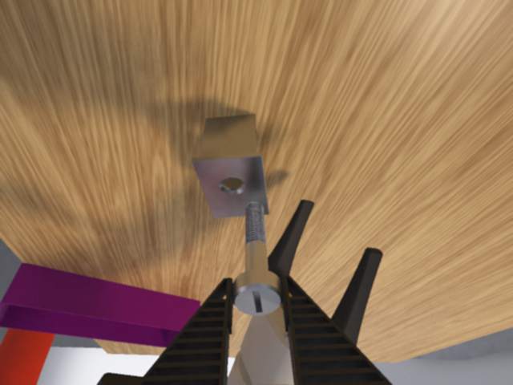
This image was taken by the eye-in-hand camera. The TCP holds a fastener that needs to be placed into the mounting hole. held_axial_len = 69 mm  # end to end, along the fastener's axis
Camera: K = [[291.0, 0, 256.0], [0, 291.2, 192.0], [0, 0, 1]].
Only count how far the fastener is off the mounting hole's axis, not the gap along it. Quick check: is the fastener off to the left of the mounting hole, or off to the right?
It's off to the right.
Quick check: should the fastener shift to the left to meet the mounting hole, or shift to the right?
It should shift to the left.
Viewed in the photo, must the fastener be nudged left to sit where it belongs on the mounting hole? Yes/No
Yes
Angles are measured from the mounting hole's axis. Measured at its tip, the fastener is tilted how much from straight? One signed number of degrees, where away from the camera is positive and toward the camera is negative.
+17°
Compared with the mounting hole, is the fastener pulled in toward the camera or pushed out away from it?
Pushed out
